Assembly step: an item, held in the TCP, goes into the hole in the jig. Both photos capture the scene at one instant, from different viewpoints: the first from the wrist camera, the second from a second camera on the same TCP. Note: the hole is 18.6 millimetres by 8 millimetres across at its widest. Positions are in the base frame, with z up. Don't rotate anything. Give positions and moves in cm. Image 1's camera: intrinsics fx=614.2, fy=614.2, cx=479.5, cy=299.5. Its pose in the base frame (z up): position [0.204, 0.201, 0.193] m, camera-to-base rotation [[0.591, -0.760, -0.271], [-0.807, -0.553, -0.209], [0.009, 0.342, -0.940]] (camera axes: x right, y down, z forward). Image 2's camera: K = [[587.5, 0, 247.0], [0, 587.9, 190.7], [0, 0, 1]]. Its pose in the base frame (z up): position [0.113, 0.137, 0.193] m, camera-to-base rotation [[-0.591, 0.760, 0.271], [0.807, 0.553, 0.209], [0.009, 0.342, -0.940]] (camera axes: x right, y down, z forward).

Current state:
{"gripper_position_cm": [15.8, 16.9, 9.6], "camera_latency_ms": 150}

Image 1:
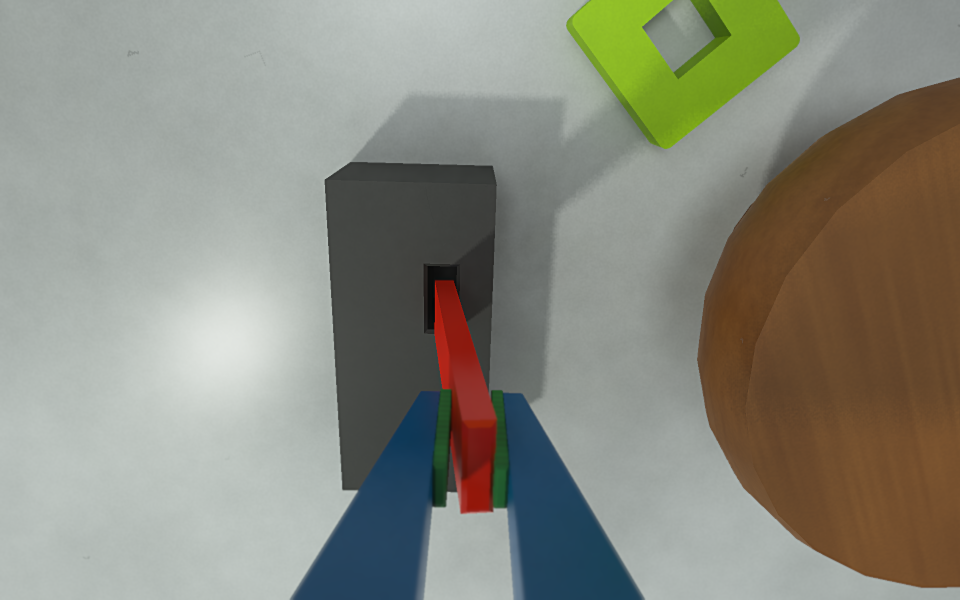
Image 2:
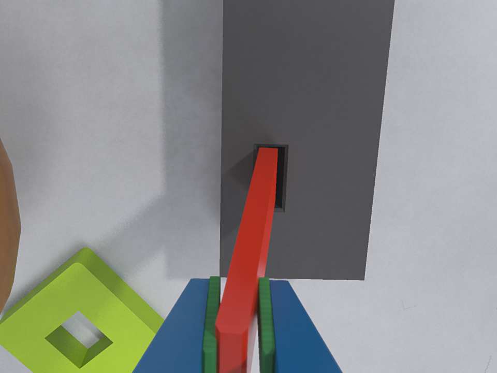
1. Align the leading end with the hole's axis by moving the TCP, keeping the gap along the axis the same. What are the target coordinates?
[15.9, 17.1, 9.6]

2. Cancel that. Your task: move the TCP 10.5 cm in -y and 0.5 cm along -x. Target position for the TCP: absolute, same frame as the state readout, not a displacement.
[15.3, 6.4, 9.6]
